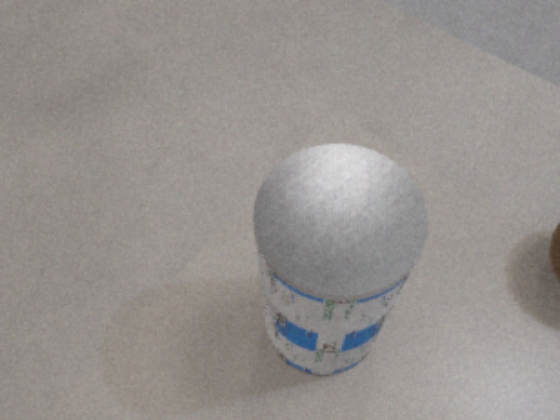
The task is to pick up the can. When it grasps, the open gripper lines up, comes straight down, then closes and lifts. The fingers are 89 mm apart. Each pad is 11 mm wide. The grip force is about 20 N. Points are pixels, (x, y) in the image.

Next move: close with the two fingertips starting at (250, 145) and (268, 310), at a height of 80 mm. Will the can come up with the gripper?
No
